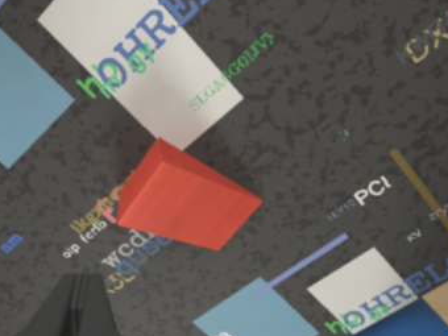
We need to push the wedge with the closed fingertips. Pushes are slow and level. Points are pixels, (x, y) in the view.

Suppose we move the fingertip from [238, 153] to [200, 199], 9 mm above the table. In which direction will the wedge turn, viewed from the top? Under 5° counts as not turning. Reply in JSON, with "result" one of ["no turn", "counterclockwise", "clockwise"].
{"result": "clockwise"}
